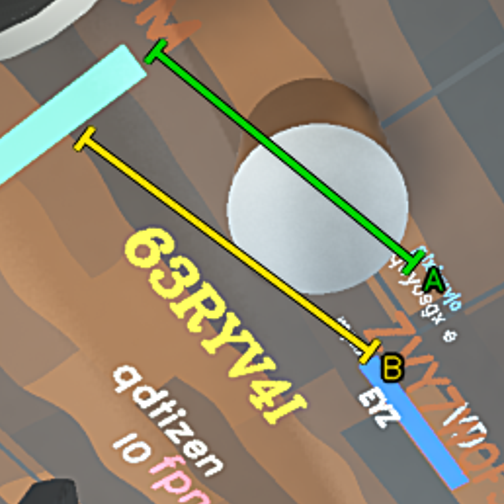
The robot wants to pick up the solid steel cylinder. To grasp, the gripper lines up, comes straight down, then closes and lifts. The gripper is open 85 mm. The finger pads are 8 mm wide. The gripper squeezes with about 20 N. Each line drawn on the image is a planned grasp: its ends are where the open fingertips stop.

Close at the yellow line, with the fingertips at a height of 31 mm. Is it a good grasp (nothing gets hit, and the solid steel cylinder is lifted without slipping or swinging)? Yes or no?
No
